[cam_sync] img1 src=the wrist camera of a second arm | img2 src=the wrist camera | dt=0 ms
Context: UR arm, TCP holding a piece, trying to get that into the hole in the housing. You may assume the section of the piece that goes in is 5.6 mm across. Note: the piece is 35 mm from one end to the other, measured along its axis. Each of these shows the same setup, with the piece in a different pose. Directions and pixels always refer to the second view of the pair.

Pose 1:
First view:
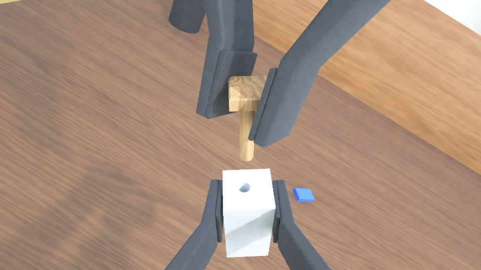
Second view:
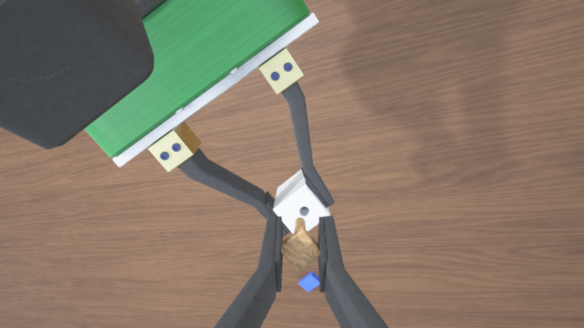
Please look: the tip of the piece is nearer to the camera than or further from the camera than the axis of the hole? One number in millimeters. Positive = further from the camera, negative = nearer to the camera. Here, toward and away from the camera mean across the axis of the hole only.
-3.3

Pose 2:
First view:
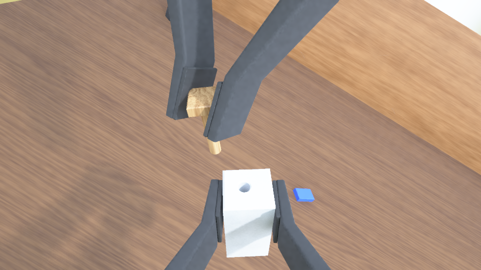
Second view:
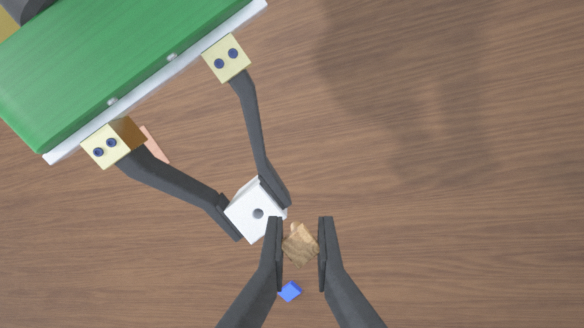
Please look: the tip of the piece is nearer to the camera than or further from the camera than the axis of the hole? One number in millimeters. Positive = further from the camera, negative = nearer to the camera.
+0.3

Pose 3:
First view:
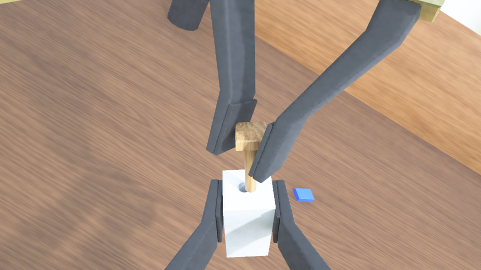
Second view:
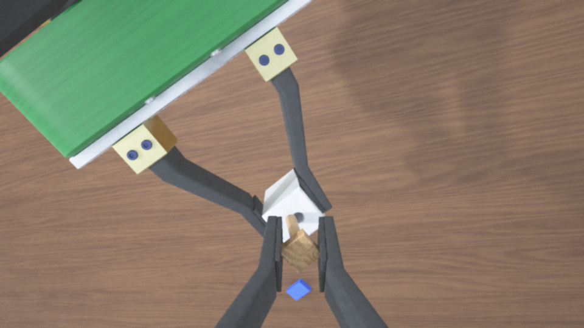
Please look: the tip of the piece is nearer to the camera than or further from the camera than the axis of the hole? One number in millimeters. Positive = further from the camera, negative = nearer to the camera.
-0.7

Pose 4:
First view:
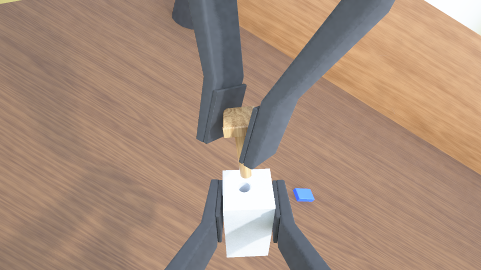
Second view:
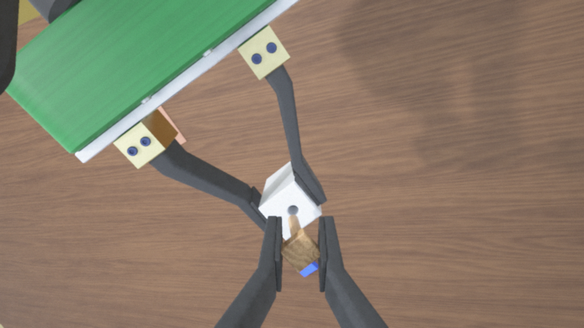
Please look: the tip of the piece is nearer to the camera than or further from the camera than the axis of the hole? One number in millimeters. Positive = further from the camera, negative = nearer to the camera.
+1.4

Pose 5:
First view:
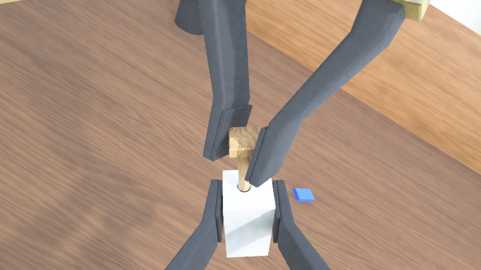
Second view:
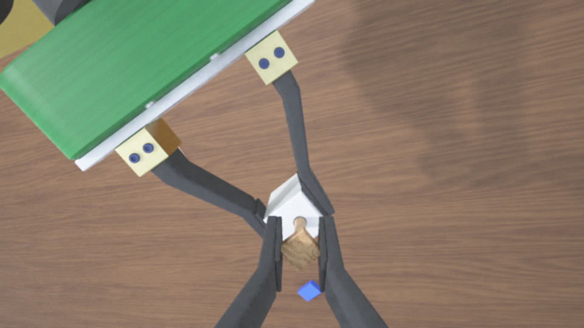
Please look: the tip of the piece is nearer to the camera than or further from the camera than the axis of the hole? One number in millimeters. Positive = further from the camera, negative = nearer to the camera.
0.0
